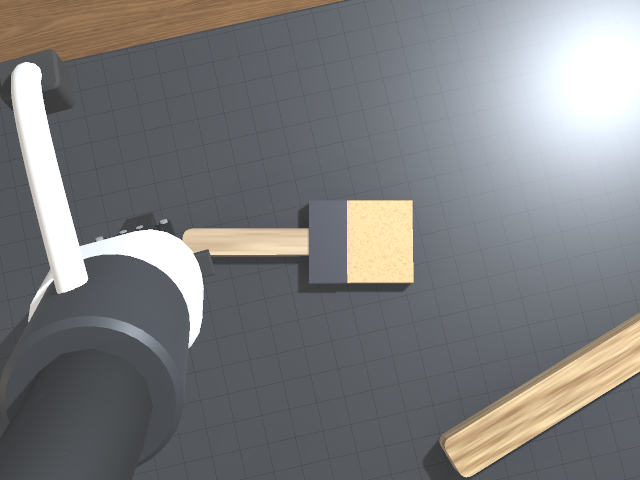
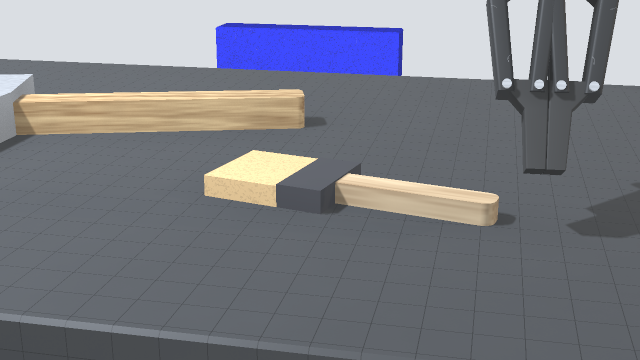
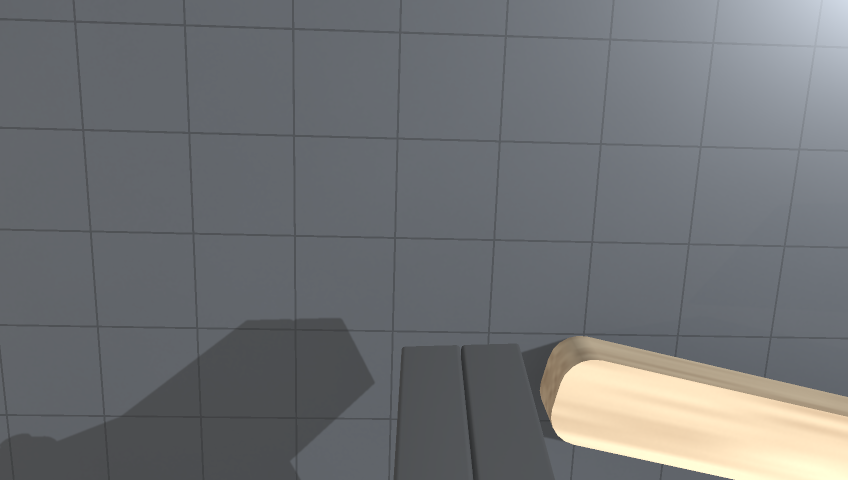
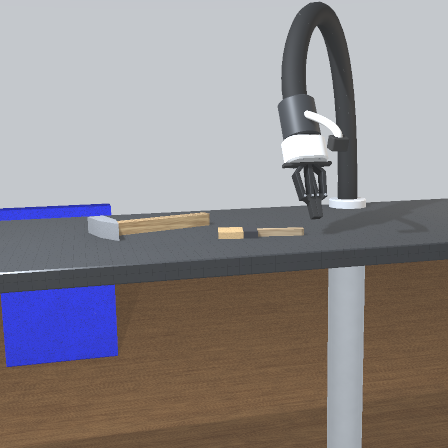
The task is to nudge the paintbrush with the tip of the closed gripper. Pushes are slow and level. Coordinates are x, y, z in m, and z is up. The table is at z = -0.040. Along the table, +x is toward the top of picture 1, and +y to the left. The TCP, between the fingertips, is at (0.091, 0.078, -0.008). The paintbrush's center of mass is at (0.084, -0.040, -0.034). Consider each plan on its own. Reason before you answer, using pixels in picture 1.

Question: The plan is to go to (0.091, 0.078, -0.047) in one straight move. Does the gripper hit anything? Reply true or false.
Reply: Path of the gripper's tip: (143, 228) to (154, 234)
Height above the table: 0.032 m to -0.007 m
After 0.028 m, a finger hits the table at (143, 247).
Answer: true

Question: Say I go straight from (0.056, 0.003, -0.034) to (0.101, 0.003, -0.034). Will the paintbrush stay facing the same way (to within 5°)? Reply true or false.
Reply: Center of mass: (322, 242)
Path: (258, 283) to (259, 218)
Looking along the push, its line passes 0.044 m left of the center of mass.
Pushing on the left turns it clockwise.
Answer: false

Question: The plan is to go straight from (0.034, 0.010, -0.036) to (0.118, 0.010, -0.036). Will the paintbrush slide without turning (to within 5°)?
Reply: Center of mass: (322, 242)
Path: (249, 315) to (250, 193)
Looking along the push, its line passes 0.050 m left of the center of mass.
Pushing on the left turns it clockwise.
Answer: No

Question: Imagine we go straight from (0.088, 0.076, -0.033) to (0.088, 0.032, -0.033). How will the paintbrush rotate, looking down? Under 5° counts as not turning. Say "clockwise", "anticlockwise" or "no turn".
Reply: Center of mass: (322, 242)
Path: (153, 236) to (216, 236)
Looking along the push, its line passes 0.004 m left of the center of mass.
That leaves almost no lever to turn it.
Answer: no turn

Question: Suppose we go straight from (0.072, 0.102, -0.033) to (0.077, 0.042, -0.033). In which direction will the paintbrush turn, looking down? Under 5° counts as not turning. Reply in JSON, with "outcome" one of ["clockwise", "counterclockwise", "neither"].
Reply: Center of mass: (322, 242)
Path: (115, 259) to (202, 251)
The line of the push goes through the center of mass.
That leaves almost no lever to turn it.
Answer: {"outcome": "neither"}

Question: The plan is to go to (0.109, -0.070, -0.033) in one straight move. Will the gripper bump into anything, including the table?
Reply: Path of the gripper's tip: (143, 228) to (365, 205)
Height above the table: 0.032 m to 0.007 m
After 0.100 m, a finger hits the paintbrush at (309, 221).
Answer: Yes
